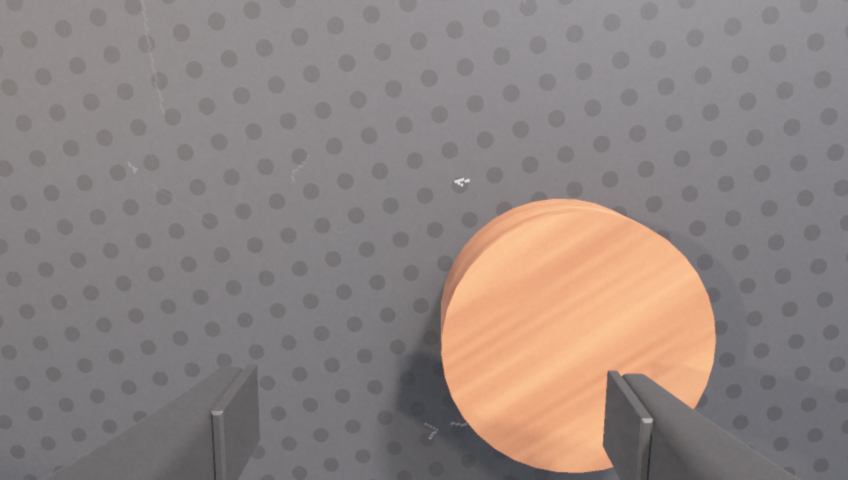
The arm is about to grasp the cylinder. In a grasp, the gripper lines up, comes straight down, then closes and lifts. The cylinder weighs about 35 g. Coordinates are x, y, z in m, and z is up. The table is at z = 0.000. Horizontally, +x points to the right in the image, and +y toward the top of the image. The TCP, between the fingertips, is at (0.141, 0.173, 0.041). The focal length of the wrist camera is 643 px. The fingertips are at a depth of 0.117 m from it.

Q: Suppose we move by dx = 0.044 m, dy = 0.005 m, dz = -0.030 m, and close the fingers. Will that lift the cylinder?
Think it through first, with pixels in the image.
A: Open fingertips: (486, 327) and (766, 331)
Their height above the table: 0.011 m
Way in: a finger hits the cylinder at (482, 377).
Answer: No

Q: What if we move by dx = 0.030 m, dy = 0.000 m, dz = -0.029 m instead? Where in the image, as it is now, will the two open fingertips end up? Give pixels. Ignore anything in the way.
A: (425, 349) and (705, 354)
